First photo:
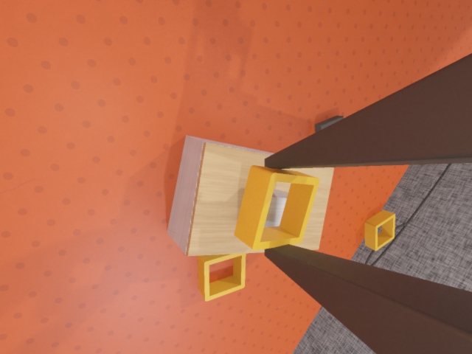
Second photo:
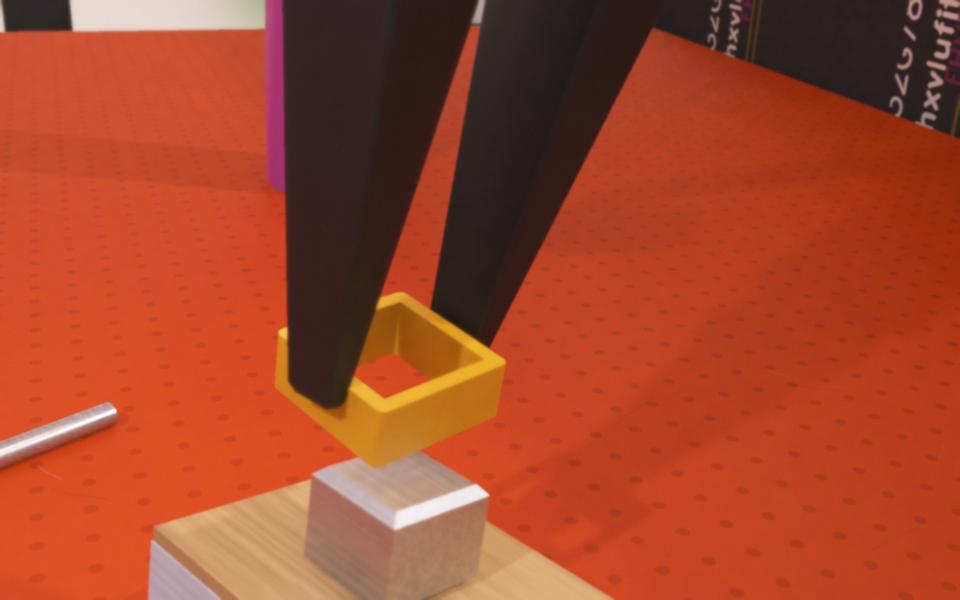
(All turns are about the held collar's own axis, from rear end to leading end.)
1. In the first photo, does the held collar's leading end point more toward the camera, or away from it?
Away

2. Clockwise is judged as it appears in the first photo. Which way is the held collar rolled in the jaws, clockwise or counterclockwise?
Clockwise

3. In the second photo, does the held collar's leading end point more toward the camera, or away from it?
Away
